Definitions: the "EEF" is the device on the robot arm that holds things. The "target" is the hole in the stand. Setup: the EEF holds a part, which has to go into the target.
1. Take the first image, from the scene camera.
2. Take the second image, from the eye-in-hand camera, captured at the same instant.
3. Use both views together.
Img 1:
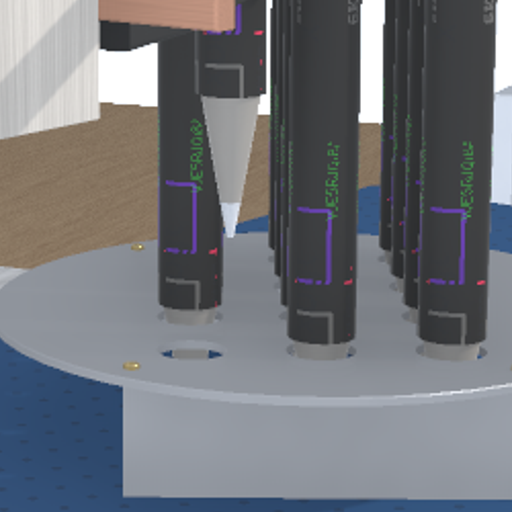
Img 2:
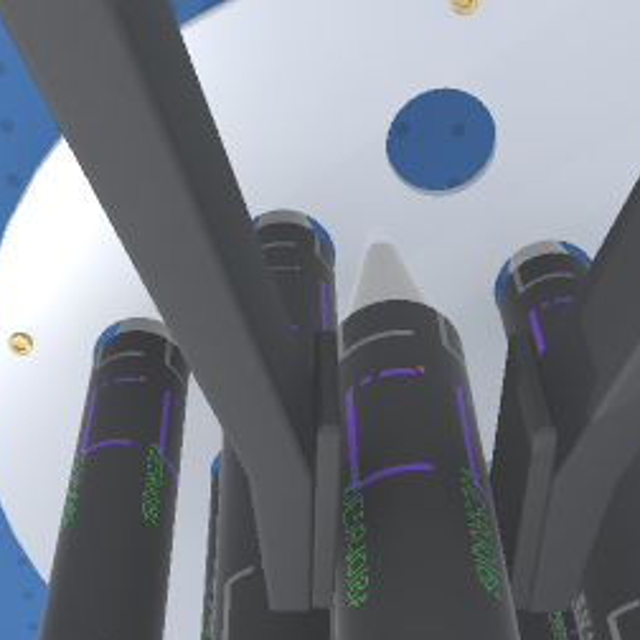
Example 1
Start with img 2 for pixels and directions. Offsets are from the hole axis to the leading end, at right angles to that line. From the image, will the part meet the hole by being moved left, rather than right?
No
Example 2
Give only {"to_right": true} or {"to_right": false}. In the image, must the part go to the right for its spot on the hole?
{"to_right": true}
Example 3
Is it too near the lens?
Yes
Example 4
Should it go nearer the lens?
No
